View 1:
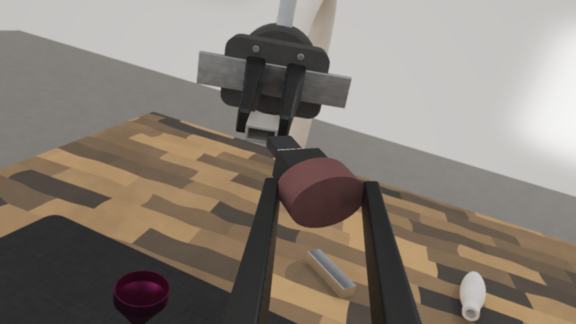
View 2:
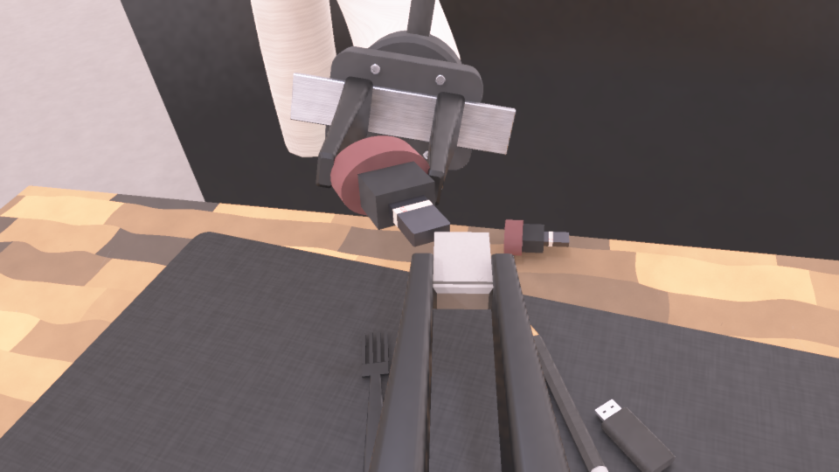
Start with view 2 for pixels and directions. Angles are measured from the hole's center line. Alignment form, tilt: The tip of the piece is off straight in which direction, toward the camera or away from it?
The tip is off straight by 7° toward the camera.

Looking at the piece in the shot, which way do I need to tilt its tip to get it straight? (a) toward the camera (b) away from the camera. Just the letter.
b

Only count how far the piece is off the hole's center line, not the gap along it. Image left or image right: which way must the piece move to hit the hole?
Image right

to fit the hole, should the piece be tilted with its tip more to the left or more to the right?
left

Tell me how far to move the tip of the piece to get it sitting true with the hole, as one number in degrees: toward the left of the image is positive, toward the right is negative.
27°
